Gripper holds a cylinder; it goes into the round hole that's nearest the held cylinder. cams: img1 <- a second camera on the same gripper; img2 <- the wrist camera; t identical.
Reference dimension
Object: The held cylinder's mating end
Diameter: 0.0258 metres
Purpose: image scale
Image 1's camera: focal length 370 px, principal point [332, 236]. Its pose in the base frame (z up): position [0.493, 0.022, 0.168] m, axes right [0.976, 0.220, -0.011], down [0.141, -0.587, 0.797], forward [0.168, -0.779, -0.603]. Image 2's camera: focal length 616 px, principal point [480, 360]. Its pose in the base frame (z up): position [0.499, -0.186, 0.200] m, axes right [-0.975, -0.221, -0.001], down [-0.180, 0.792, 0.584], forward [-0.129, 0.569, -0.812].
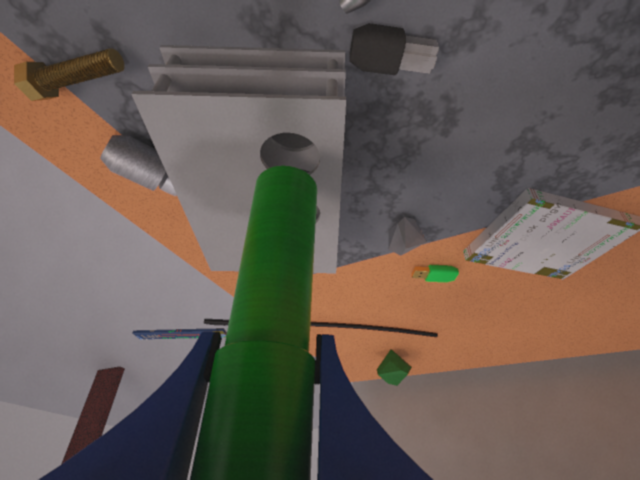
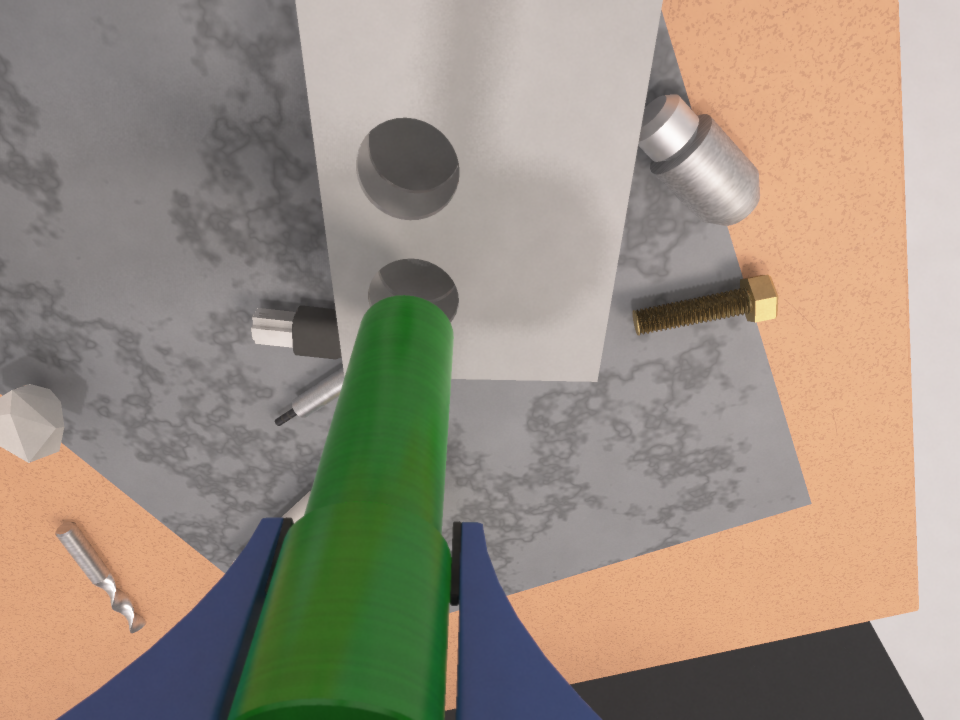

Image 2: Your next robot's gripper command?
It's lined up and straight, so slide it straight in.
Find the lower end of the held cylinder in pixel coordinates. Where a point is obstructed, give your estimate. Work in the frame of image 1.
[286, 188]
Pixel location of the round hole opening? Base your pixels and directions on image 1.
[290, 157]
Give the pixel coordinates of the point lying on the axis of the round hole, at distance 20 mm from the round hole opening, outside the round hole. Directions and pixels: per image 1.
[286, 189]
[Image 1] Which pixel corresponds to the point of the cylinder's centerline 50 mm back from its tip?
[273, 295]
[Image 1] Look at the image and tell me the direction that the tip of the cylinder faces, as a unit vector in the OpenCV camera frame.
[0.01, -0.80, 0.60]
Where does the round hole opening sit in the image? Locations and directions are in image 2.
[413, 299]
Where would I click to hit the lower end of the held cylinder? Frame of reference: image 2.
[406, 336]
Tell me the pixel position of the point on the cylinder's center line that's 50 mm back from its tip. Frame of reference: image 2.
[383, 469]
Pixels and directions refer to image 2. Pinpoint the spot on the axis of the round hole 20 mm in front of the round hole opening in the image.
[407, 336]
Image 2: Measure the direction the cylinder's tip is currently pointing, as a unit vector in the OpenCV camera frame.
[0.00, -0.58, 0.81]
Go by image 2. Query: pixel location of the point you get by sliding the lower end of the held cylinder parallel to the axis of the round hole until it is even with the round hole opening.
[413, 299]
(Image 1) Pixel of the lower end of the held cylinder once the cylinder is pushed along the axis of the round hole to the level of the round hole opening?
[290, 157]
